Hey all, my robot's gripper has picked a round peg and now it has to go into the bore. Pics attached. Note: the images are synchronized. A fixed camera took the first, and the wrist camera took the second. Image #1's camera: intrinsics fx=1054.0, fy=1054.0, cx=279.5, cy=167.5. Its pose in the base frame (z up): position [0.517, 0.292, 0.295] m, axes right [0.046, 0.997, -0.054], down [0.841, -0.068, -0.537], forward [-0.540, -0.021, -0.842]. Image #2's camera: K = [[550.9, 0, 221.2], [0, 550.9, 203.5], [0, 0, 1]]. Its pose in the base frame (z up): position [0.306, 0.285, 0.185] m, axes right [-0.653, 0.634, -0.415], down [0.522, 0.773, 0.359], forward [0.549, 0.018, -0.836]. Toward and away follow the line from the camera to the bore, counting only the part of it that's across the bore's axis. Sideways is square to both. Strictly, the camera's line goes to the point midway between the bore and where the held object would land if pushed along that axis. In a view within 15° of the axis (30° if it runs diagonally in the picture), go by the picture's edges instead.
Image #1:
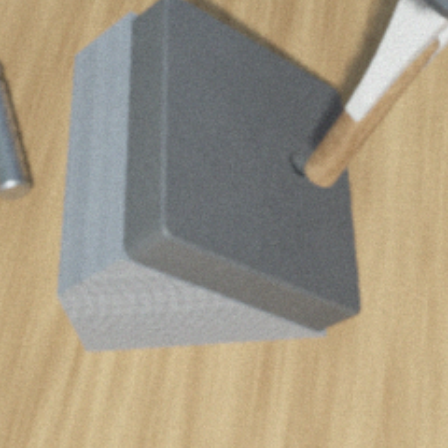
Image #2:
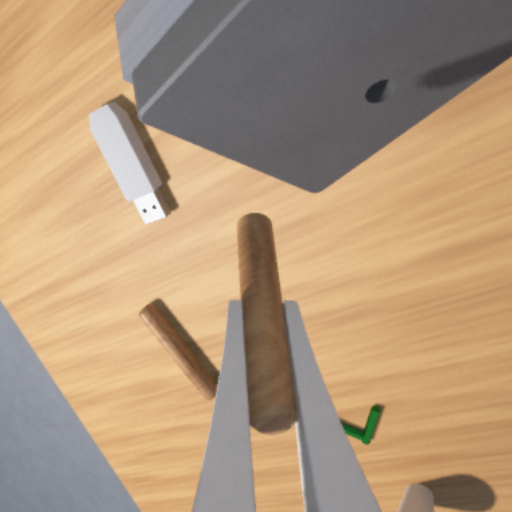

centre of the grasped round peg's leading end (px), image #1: [317, 175]
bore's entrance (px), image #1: [299, 163]
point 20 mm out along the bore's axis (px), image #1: [349, 135]
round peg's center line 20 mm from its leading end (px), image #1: [355, 125]
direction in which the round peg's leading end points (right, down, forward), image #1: [-0.42, 0.60, 0.68]
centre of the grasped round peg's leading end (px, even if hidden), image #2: [254, 223]
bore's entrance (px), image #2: [380, 91]
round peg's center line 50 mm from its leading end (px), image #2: [271, 413]
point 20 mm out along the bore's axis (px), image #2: [408, 146]
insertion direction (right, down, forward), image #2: [-0.19, -0.82, 0.54]
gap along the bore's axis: 32.2 mm
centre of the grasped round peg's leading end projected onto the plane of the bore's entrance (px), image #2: [227, 124]
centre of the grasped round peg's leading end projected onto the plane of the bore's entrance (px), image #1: [230, 224]

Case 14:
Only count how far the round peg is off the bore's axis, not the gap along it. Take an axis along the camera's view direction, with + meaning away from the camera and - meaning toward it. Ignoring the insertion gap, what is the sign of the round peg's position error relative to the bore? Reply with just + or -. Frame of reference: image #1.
-

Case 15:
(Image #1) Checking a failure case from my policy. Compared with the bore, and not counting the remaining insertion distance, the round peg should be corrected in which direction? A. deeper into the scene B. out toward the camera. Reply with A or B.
A

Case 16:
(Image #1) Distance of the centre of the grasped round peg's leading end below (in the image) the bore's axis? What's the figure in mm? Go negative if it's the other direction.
5.3

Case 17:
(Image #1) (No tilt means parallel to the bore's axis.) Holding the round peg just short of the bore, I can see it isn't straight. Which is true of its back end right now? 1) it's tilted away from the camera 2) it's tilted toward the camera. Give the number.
2

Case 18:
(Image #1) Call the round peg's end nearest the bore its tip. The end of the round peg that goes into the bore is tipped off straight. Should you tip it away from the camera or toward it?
toward

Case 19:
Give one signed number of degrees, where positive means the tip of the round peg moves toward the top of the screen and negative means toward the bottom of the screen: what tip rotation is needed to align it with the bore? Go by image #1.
18

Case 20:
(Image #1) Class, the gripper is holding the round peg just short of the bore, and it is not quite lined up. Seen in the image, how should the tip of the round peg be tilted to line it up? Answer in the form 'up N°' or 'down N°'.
up 18°
